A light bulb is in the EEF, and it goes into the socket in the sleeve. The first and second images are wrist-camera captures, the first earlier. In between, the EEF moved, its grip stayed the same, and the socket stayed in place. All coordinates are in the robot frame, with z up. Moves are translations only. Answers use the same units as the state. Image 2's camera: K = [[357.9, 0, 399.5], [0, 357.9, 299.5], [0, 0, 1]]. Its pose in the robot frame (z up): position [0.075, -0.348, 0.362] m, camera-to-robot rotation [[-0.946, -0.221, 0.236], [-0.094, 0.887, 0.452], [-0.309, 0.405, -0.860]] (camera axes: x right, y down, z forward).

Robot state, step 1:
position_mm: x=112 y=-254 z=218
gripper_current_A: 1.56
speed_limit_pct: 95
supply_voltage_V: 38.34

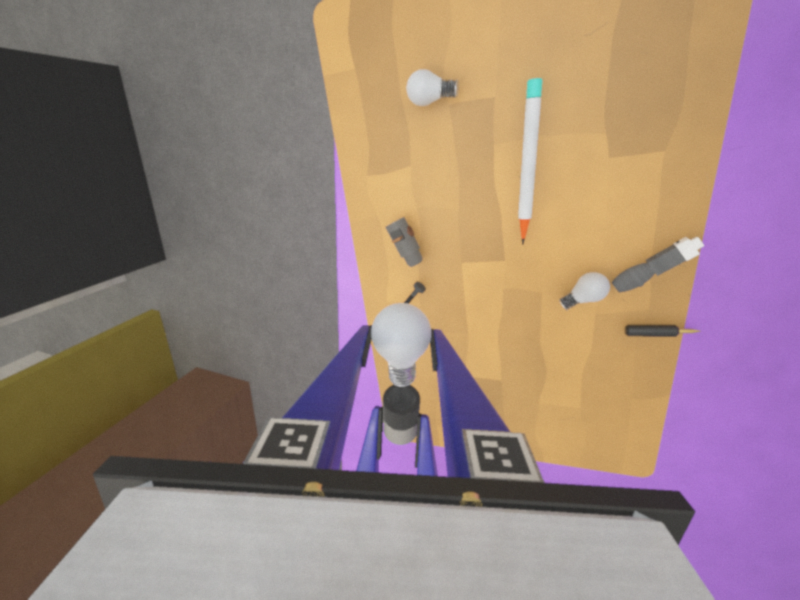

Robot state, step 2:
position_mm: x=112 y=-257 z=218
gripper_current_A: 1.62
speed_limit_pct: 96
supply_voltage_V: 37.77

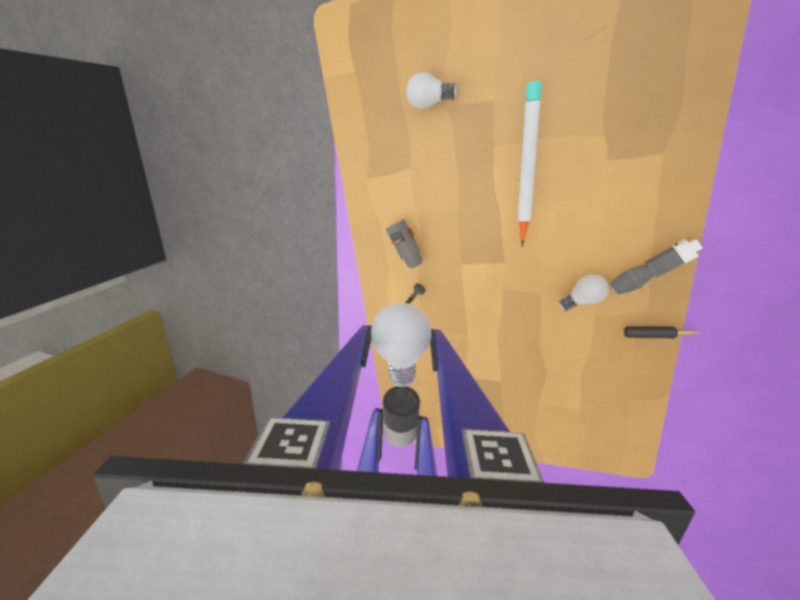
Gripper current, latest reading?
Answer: 1.62 A
